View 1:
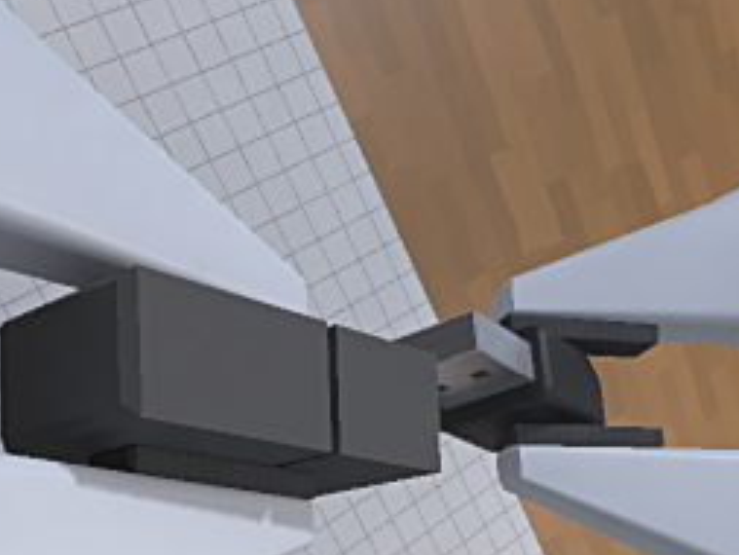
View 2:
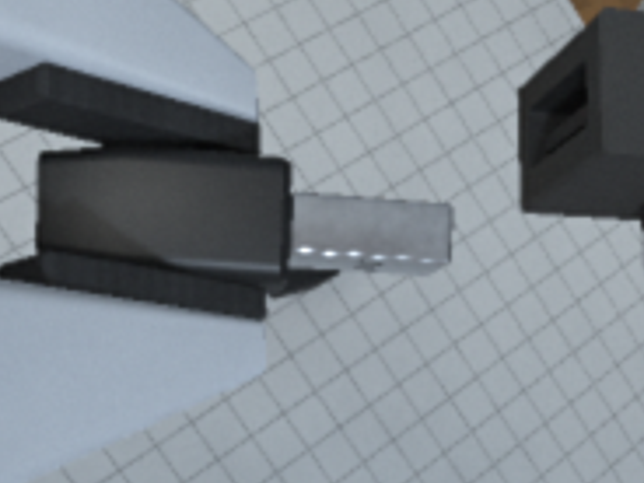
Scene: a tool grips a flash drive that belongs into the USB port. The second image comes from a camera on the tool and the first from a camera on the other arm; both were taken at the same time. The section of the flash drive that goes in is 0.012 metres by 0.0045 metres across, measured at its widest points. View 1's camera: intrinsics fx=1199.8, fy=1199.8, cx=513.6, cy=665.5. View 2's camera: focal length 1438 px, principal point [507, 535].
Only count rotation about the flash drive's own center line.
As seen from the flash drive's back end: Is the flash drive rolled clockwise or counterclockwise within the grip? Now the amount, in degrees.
Clockwise, 7 degrees
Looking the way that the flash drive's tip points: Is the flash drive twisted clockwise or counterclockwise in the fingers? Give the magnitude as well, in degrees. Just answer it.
Clockwise, 7 degrees
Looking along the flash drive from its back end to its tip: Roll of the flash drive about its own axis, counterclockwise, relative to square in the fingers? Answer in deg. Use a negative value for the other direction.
-7
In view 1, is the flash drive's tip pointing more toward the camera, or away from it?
Toward
